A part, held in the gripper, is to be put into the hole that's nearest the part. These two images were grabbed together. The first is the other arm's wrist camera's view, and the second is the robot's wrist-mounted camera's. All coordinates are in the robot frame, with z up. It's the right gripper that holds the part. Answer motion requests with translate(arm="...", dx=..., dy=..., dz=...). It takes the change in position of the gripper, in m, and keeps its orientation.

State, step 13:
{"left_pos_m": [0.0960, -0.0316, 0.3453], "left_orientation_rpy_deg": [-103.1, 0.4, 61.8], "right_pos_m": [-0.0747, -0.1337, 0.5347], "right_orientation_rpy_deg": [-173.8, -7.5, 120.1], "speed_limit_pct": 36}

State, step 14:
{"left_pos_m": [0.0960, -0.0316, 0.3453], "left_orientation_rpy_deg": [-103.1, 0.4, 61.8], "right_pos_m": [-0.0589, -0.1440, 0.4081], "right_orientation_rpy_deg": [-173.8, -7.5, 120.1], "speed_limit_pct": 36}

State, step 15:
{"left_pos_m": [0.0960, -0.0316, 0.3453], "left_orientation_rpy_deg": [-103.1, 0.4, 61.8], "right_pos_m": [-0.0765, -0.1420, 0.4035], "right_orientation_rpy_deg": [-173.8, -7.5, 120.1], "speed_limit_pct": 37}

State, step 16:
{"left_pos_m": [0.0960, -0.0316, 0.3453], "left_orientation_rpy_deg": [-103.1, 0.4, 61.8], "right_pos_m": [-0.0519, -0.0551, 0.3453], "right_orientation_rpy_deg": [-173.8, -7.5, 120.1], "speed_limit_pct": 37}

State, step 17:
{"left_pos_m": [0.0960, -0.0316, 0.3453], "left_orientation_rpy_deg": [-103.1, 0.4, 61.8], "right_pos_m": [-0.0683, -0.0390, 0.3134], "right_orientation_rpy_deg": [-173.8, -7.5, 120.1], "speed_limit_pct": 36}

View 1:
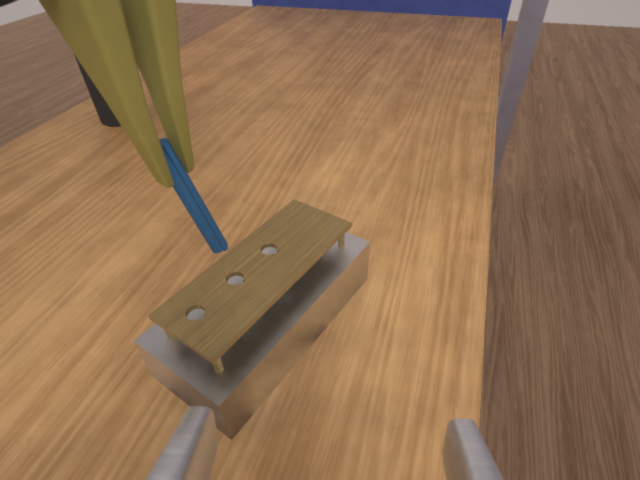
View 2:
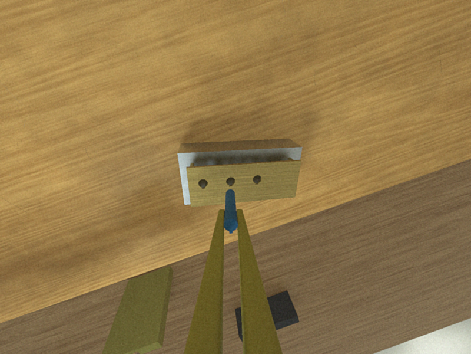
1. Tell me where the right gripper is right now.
[-0.0683, -0.0390, 0.3134]
